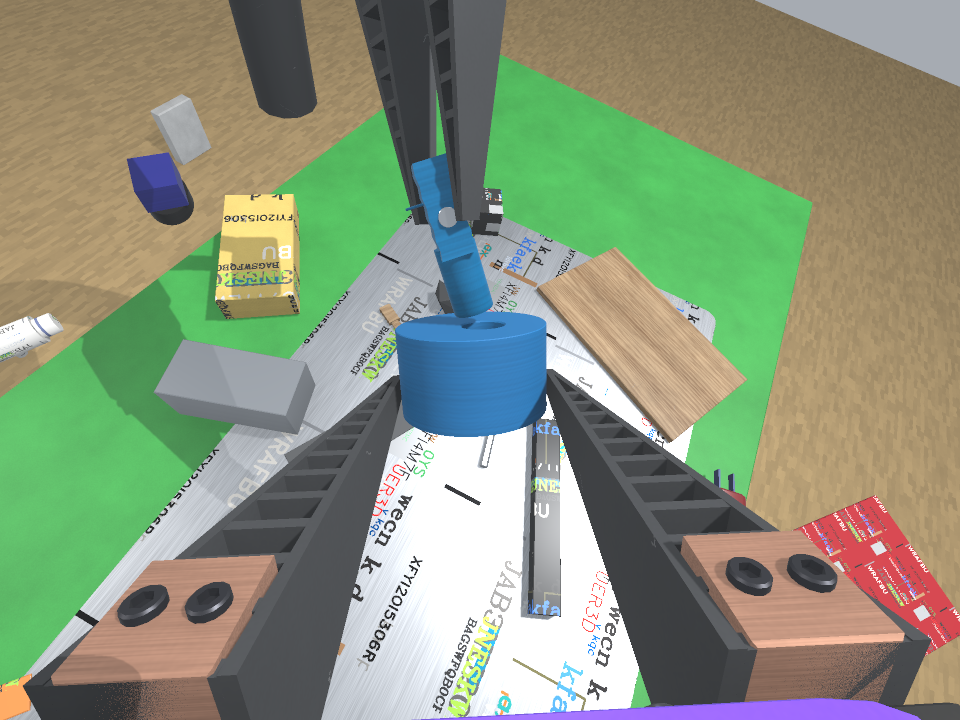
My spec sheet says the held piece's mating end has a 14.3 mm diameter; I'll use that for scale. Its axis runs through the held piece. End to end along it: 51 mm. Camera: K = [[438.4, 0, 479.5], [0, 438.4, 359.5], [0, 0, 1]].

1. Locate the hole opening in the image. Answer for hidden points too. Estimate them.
[482, 324]
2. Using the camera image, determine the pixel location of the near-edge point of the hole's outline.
[483, 329]
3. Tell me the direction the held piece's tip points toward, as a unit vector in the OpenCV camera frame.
[0.28, 0.88, 0.38]
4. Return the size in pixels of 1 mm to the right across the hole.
2.9
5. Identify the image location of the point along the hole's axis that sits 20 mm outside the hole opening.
[480, 266]
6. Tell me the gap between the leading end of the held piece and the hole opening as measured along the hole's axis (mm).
4.5 mm
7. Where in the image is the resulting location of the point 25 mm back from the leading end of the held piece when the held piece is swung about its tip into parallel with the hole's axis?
[470, 237]
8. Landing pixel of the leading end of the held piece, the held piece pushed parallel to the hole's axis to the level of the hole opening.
[474, 322]
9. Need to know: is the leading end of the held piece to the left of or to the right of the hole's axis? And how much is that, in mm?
Left, 2.8 mm
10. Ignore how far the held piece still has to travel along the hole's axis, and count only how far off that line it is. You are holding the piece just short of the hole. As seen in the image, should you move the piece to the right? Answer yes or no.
Yes
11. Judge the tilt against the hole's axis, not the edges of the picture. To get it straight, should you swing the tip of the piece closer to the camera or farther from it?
closer
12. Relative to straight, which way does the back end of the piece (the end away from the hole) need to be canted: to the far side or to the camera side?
Far side
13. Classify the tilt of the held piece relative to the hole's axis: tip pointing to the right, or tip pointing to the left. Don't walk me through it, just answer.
Right
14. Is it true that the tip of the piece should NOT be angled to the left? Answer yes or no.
no
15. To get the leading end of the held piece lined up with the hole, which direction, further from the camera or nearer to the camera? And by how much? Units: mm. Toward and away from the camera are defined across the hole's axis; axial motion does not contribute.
Nearer, 5.0 mm
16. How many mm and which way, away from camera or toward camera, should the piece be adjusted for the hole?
5.0 mm toward the camera.
